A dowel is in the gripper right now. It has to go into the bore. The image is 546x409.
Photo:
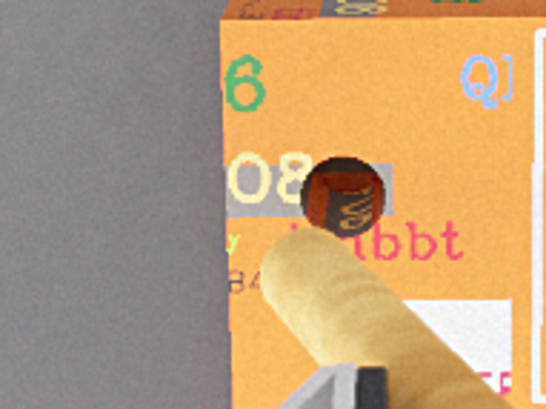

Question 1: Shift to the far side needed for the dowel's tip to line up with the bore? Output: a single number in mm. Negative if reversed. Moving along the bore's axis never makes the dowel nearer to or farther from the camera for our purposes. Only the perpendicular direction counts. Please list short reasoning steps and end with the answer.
Tip at (305, 272), bore at (343, 197)
Gap along the axis ≈ 45.3 mm
Pushed straight in, it lands at (323, 142)
Its miss has a component of 51.9 px to the near side
Scale that way ≈ 7.87 px/mm
Offset = 51.9 / 7.87 = 6.6 mm
=> +6.6
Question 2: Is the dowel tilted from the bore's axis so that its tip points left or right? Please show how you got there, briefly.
Tip at (305, 272)
20 mm back along its center line: (379, 353)
If it were straight, that would be at (293, 355)
The difference has a component of 86.1 px right
At about 11.89 px/mm, that's 86.1 / 11.89 = 7.2 mm
Its rear end leans asin(7.2 / 20) = 21° that way, so its tip points left
=> Left
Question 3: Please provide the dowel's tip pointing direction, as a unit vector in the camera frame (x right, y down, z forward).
[-0.36, -0.23, 0.90]
